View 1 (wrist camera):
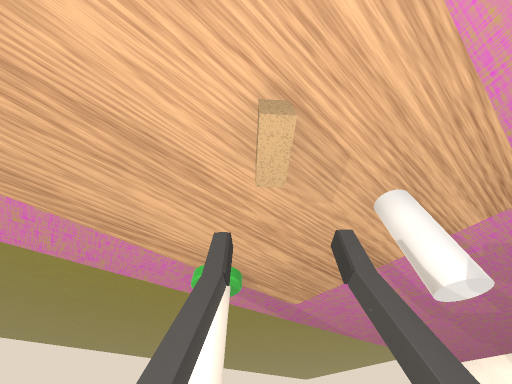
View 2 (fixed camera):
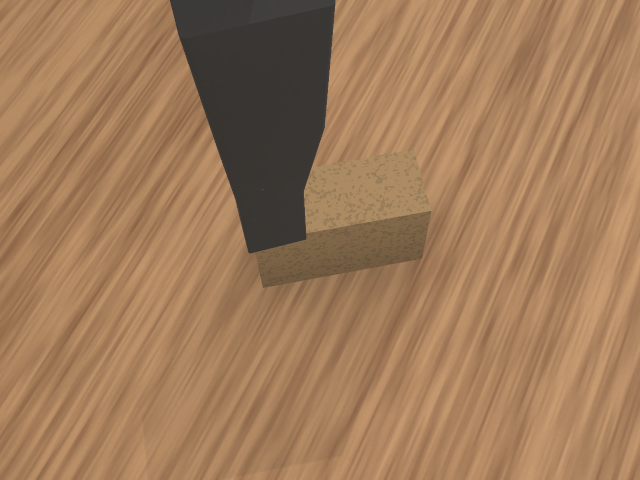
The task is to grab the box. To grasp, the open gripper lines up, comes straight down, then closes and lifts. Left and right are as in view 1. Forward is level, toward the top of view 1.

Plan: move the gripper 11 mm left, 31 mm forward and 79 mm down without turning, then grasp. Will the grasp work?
Yes

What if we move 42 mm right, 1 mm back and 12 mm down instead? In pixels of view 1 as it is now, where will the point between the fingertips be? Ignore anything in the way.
[339, 226]

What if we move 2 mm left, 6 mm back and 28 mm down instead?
[275, 215]

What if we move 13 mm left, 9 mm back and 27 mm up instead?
[263, 285]
